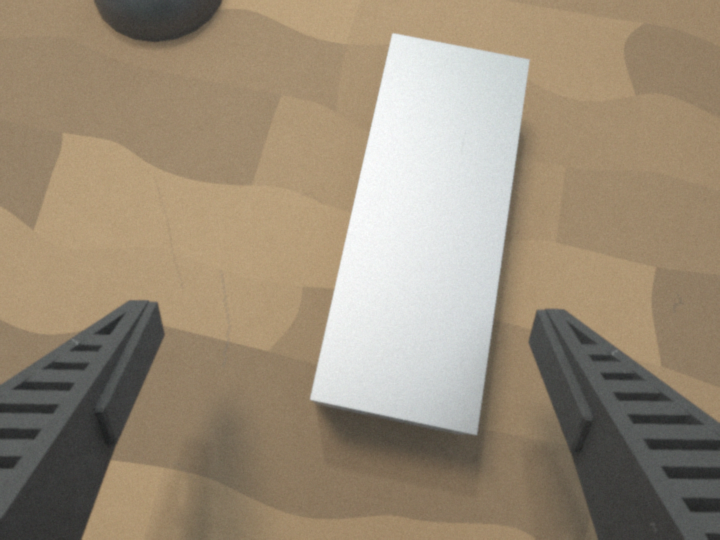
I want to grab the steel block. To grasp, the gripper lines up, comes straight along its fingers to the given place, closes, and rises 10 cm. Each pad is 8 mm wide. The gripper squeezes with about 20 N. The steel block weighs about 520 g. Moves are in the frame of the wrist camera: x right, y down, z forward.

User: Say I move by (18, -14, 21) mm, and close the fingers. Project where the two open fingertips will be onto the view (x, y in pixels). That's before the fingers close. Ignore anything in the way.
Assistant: (271, 248) and (580, 256)

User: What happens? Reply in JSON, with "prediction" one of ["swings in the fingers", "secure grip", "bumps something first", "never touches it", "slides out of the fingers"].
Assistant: {"prediction": "secure grip"}

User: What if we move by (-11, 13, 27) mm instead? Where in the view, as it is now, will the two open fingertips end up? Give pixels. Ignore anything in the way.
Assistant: (156, 360) and (453, 365)
